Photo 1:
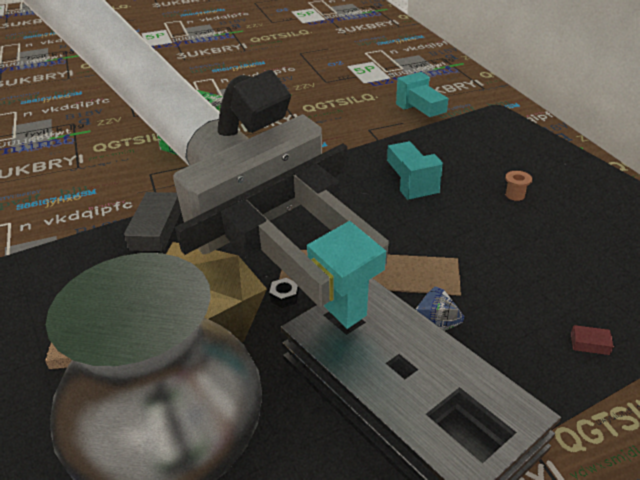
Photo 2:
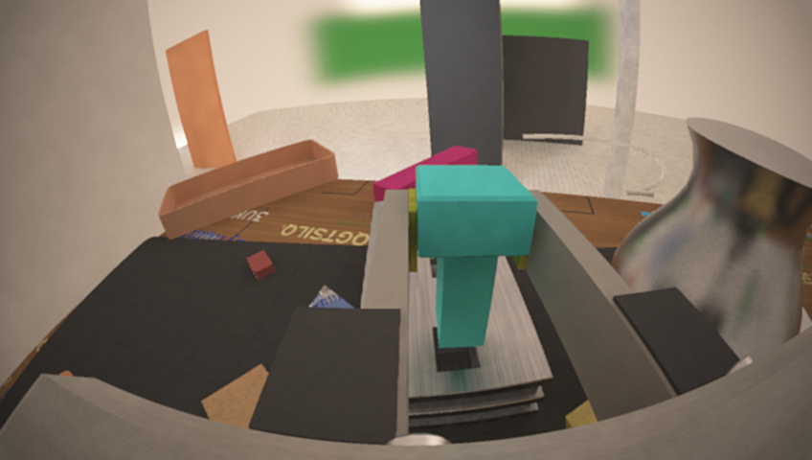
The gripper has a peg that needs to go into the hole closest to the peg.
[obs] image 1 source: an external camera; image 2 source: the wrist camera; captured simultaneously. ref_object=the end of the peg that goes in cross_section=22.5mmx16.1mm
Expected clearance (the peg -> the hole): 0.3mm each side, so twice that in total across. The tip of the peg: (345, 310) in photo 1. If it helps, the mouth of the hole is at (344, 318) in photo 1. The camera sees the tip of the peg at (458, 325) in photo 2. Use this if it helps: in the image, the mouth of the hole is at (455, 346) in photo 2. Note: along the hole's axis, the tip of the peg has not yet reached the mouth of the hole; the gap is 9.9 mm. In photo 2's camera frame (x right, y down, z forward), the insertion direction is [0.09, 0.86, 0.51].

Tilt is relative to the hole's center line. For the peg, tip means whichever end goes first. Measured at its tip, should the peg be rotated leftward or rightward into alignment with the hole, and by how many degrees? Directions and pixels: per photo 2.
Rightward, 3°
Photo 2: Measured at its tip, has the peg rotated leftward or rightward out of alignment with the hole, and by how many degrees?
Leftward, 3°
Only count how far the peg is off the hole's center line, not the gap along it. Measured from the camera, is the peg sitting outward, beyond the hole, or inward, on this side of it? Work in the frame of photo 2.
Outward
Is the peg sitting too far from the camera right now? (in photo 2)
Yes
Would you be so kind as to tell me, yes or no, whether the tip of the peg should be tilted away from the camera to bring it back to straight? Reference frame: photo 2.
Yes
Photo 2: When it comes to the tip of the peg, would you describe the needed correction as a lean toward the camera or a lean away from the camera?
Away
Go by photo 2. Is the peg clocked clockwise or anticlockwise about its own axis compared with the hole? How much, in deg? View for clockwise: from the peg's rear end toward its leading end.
Clockwise, 1°
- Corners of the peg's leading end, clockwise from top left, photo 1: (324, 306), (343, 293), (366, 315), (347, 328)
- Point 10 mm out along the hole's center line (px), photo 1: (344, 307)
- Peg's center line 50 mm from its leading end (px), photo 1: (346, 256)
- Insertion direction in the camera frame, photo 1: [0.03, 0.78, 0.62]
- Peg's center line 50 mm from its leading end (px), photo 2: (468, 202)
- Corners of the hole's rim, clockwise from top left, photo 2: (432, 327), (471, 323), (480, 367), (436, 372)
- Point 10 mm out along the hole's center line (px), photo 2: (455, 330)
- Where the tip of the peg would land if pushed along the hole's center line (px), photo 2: (457, 341)
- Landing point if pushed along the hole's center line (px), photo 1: (345, 321)
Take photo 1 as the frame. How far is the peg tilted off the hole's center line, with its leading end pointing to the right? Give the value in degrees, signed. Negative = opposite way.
-1
